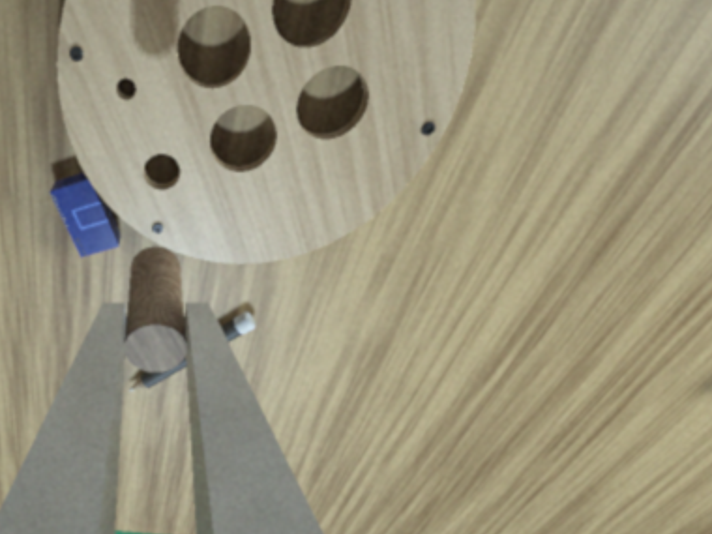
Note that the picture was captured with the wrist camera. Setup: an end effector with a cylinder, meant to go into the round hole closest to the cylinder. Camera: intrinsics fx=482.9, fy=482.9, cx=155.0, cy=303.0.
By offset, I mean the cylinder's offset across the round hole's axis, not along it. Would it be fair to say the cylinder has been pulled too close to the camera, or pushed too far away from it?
pushed
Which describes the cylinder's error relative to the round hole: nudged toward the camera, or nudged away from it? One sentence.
It's nudged away from the camera.
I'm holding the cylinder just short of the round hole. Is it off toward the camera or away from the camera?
It's off away from the camera.
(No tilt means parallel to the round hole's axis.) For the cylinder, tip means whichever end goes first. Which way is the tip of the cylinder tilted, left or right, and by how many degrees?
Left, 2 degrees
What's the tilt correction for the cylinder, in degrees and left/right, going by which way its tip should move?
2° right
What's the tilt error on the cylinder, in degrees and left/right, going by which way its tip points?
2° left
